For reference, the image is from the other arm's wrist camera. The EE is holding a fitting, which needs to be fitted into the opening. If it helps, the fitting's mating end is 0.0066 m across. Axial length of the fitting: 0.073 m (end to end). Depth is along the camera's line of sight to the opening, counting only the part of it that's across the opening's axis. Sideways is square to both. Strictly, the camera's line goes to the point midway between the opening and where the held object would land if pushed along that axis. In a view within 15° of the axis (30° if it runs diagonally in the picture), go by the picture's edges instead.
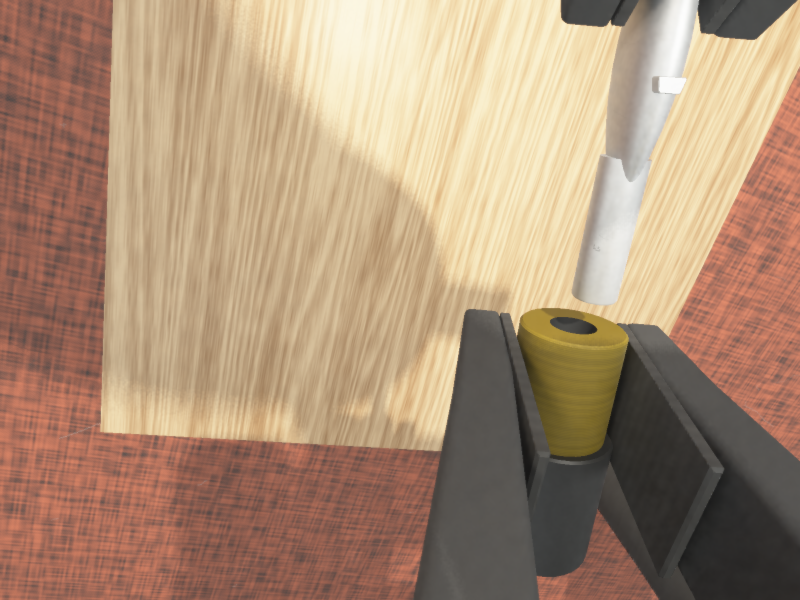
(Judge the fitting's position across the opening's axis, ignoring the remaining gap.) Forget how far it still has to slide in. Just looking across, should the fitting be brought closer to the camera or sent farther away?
farther away
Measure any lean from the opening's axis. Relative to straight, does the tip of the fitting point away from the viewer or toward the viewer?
away
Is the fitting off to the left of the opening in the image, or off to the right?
It's off to the right.
